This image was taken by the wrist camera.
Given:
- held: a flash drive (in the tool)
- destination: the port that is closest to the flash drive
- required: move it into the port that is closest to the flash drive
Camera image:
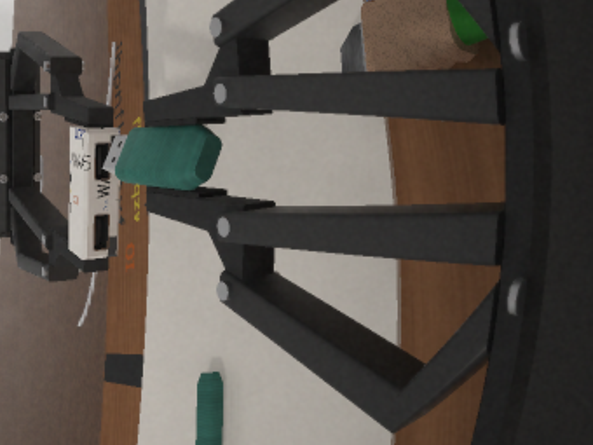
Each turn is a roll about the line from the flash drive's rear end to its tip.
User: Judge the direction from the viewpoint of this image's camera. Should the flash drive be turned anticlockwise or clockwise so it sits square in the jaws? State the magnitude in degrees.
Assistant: 27° anticlockwise
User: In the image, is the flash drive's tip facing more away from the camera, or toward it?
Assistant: away
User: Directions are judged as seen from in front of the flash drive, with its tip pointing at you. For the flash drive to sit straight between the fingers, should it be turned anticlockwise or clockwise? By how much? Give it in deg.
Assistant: 27° clockwise
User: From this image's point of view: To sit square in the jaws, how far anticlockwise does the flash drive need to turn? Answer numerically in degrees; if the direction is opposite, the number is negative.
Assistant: +27
